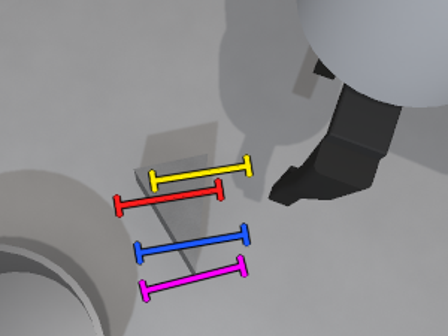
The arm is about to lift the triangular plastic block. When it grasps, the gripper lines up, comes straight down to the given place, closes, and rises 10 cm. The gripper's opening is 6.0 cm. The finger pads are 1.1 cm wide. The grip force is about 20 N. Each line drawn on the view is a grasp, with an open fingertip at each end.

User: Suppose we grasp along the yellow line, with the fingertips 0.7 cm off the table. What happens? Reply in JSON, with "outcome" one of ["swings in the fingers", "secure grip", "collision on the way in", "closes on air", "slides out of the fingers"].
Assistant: {"outcome": "collision on the way in"}
